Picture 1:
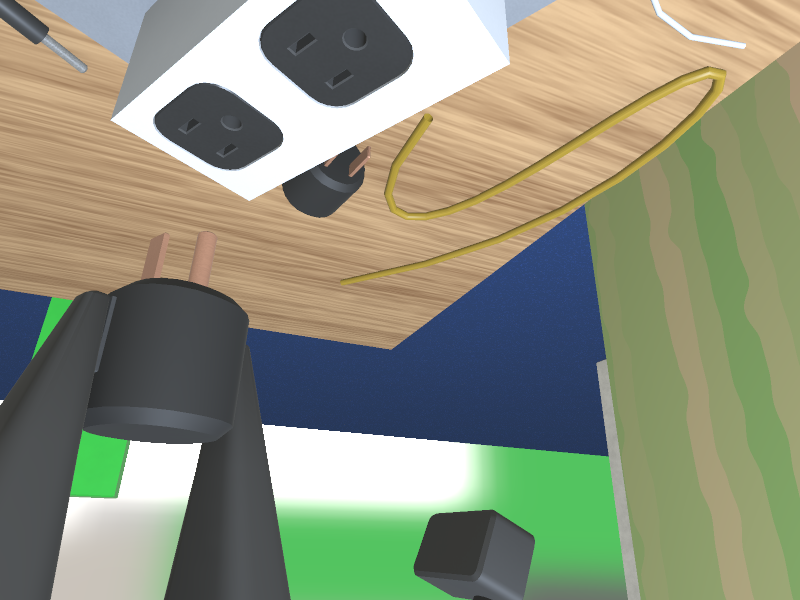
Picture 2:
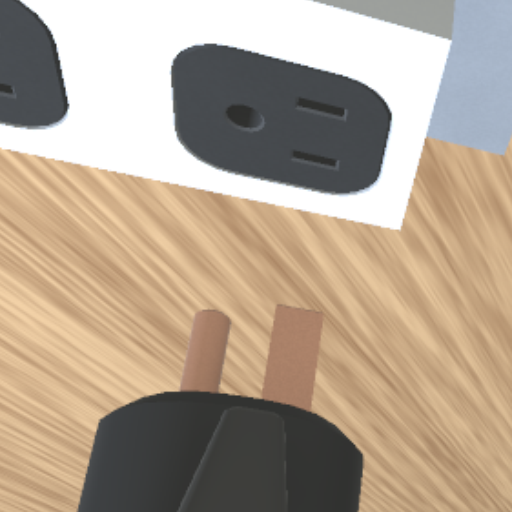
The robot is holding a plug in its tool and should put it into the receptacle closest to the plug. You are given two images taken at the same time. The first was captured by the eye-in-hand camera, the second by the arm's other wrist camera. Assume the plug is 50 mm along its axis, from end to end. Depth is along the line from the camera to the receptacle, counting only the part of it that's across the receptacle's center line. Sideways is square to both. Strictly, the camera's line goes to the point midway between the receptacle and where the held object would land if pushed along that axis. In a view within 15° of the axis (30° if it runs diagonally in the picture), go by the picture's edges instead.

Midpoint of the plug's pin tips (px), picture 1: (194, 241)
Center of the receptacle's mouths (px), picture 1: (219, 131)
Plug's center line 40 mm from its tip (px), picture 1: (162, 391)
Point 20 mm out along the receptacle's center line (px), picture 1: (207, 189)
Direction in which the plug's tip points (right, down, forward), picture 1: [0.02, -0.91, 0.40]
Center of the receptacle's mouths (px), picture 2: (283, 127)
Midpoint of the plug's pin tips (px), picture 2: (258, 324)
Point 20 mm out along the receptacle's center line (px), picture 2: (266, 231)
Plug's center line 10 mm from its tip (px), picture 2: (247, 386)
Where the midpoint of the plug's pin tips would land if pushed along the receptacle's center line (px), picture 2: (291, 129)
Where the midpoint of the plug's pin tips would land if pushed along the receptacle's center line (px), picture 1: (217, 133)
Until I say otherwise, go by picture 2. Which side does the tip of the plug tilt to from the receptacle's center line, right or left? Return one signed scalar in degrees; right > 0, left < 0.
0
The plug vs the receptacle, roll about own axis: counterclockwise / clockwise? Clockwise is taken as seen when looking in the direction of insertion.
Clockwise
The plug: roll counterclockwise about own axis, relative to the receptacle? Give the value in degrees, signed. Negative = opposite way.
-2
